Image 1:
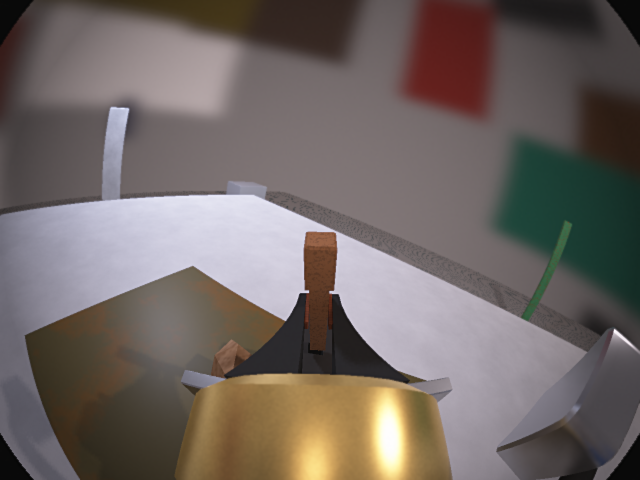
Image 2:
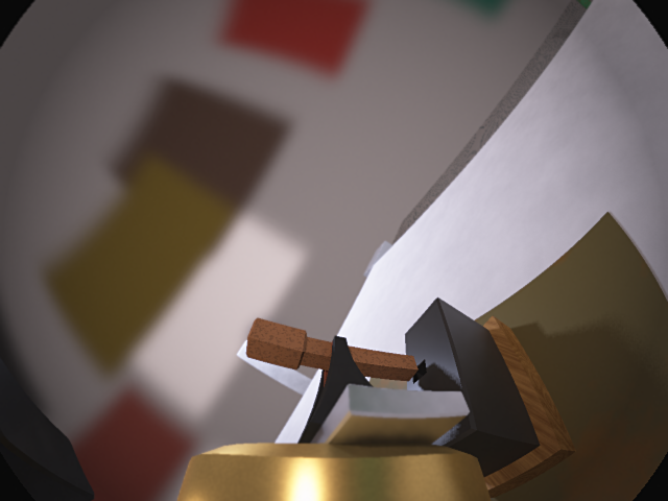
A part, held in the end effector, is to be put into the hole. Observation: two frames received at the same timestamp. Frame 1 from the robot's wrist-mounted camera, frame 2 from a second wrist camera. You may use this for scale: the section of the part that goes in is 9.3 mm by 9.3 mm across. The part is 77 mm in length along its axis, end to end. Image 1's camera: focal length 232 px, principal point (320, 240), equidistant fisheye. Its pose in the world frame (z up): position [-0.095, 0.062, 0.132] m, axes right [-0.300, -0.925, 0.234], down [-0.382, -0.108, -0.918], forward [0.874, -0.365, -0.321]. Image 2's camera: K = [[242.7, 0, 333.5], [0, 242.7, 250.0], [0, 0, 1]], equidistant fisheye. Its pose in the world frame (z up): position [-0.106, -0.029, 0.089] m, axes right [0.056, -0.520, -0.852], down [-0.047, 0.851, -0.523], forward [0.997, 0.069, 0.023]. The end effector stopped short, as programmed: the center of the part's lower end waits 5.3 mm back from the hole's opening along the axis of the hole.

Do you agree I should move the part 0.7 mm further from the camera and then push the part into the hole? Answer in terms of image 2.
No. Tilt the part's rear end 18° toward the top of the picture and 3° further from the camera, pivoting on its tip. Then make that move, and slide it straight in.
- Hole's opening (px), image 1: (315, 348)
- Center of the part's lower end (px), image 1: (317, 344)
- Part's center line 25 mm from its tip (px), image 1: (318, 320)
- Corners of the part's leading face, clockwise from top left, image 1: (310, 337), (325, 338), (325, 350), (310, 349)
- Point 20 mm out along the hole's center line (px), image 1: (323, 326)
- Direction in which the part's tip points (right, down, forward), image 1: [-0.02, 0.84, 0.54]
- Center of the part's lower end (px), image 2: (411, 368)
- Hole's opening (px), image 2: (419, 371)
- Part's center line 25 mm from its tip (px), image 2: (364, 362)
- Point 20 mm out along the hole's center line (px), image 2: (387, 355)
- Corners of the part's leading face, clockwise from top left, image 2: (413, 355), (418, 369), (409, 381), (405, 367)
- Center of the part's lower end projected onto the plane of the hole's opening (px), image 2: (419, 372)
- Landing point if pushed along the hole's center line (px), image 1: (315, 349)
